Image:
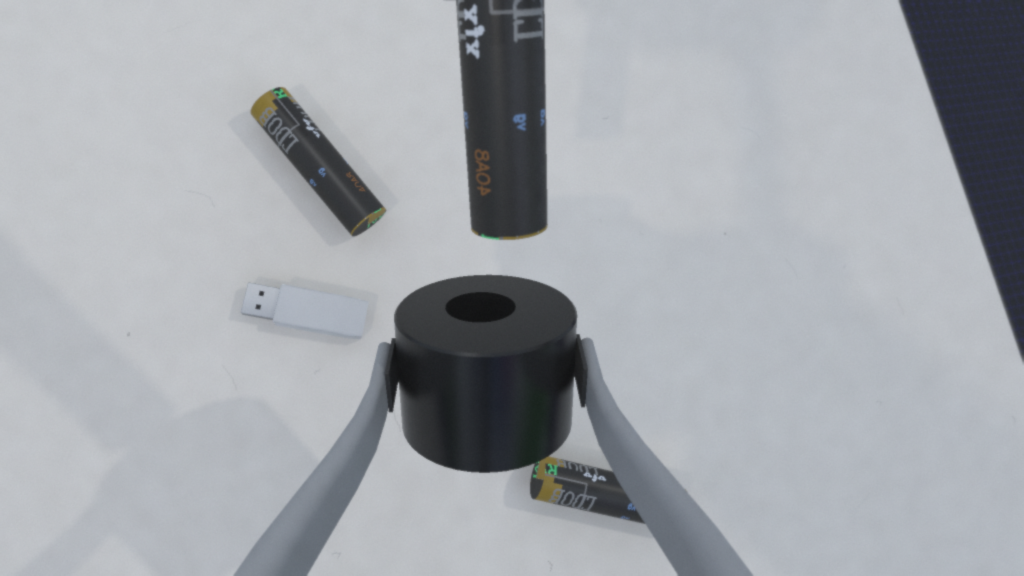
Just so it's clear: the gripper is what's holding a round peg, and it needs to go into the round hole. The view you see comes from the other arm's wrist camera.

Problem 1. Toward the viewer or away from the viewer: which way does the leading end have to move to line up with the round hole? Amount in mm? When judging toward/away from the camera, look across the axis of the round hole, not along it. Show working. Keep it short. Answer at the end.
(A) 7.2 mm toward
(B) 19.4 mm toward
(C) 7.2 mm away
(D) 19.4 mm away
Leading end at [509, 226], round hole at [480, 306]
Gap along the axis ≈ 23.5 mm
Pushed straight in, it lands at [508, 319]
Its miss has a component of 12.9 px toward the viewer
Scale that way ≈ 1.8 px/mm
Offset = 12.9 / 1.8 = 7.2 mm
Final answer: C

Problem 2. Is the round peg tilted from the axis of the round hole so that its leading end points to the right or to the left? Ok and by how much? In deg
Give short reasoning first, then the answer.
Leading end at [509, 226]
30 mm back along its center line: [503, 89]
If it were straight, that would be at [509, 89]
The difference has a component of 6.0 px to the left
At about 4.82 px/mm, that's 6.0 / 4.82 = 1.2 mm
Its tail end leans asin(1.2 / 30) = 2° that way, so its leading end points to the right
Final answer: right, 2 deg
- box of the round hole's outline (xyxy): [445, 292, 515, 322]
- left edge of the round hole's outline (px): [445, 306]
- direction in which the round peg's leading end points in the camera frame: [0.04, 0.91, 0.42]
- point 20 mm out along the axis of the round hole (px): [479, 230]
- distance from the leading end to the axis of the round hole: 10.0 mm
